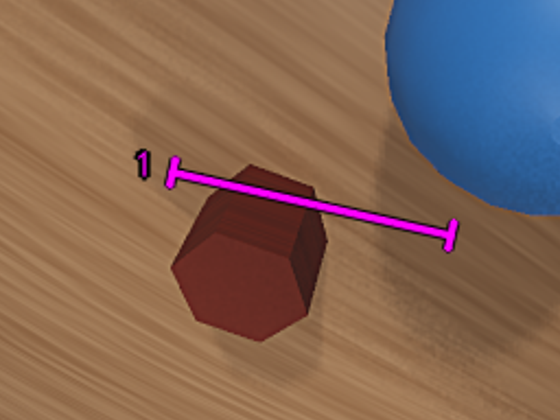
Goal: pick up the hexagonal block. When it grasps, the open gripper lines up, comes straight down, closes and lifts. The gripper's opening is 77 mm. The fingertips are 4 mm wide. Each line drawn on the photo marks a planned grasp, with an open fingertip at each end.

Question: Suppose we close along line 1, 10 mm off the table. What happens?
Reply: A finger catches its edge, and pushes it aside.
